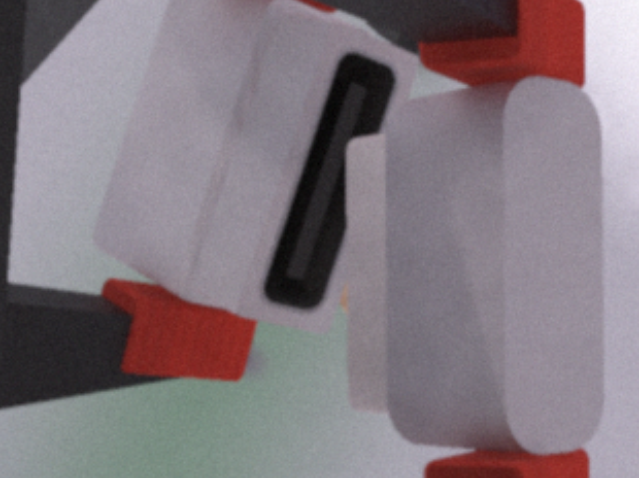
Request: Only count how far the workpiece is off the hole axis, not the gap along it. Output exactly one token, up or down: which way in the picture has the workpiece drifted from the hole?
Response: down
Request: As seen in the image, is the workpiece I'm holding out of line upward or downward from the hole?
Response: downward
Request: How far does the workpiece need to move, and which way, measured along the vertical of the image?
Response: 7.7 mm toward the top
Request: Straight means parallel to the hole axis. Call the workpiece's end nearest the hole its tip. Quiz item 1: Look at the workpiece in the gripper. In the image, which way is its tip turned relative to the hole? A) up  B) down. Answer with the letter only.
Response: B
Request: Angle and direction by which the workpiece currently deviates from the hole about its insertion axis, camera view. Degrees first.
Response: 11° counterclockwise
